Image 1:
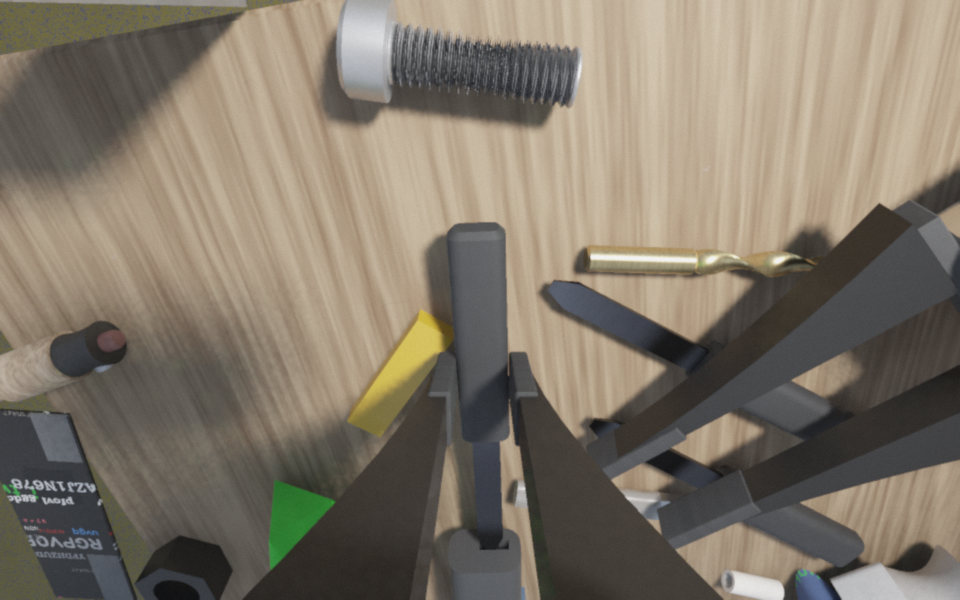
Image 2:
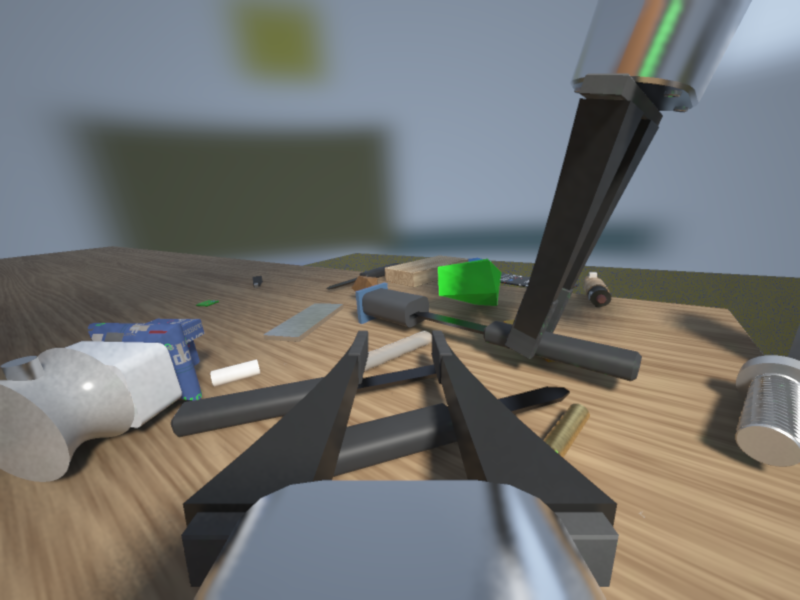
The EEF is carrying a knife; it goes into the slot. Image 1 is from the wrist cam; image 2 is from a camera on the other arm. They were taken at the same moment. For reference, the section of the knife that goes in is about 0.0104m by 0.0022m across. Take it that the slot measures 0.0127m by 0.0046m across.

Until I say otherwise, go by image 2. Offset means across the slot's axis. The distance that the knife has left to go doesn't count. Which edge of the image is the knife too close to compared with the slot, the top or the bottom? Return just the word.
top
